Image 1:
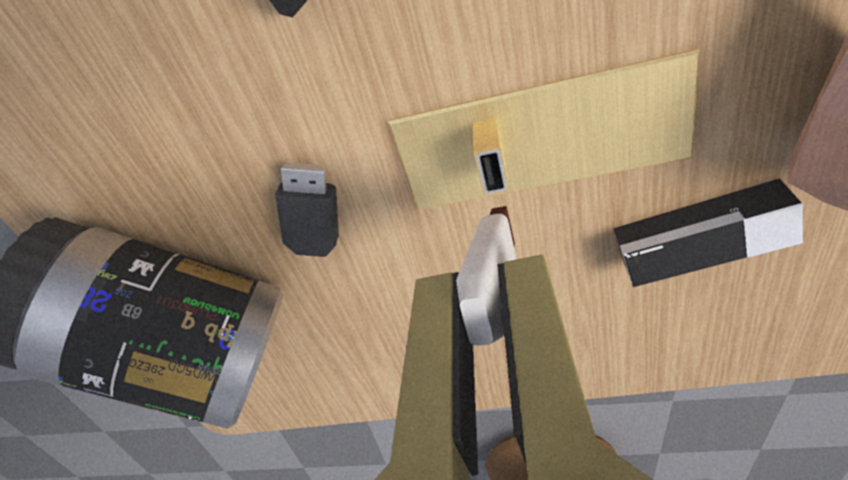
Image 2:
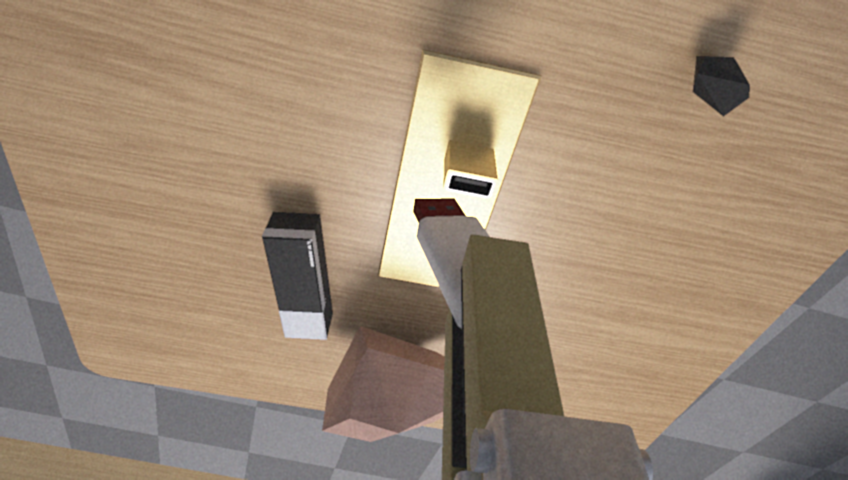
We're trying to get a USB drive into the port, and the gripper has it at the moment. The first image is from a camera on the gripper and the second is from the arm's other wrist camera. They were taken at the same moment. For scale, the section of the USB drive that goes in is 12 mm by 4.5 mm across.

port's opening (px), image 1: (492, 172)
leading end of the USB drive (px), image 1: (503, 226)
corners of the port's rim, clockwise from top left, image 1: (478, 155), (497, 151), (504, 188), (487, 191)
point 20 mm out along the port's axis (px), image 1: (496, 213)
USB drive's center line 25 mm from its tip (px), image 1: (492, 265)
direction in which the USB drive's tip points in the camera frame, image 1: [0.24, -0.40, 0.88]
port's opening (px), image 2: (470, 185)
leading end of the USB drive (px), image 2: (433, 204)
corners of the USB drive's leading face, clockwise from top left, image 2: (414, 197), (455, 197), (452, 210), (411, 211)
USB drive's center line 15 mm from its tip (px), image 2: (450, 234)
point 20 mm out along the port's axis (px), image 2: (472, 227)
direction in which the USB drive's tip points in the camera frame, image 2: [-0.28, -0.56, 0.78]
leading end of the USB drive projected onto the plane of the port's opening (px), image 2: (434, 180)
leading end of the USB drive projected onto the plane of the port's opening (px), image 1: (500, 201)
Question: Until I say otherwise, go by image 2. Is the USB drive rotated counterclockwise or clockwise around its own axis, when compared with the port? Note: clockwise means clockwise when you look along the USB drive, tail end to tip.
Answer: counterclockwise
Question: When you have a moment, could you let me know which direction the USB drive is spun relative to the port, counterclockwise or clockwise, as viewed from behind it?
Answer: Counterclockwise
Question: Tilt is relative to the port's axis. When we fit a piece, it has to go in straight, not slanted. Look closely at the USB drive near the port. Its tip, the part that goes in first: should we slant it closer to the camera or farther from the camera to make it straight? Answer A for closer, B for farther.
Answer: A
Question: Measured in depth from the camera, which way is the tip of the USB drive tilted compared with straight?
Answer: Away from the camera
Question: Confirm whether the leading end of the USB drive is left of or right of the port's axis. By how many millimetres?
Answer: 10.6 mm left
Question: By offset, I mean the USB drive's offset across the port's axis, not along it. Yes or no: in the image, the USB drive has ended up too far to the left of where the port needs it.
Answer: Yes
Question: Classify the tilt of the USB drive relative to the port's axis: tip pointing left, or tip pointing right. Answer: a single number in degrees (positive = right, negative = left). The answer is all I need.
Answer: -19
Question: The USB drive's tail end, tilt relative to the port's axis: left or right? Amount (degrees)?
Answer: 19 deg right
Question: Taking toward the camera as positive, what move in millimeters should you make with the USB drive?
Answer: -1.9 mm
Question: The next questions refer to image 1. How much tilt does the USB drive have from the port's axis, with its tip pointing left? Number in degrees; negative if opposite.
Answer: -9
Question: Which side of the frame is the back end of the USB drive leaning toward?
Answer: Left
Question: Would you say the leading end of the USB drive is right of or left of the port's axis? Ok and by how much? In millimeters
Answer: 1.4 mm right
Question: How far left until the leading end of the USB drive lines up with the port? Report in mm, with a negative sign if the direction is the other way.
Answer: +1.4
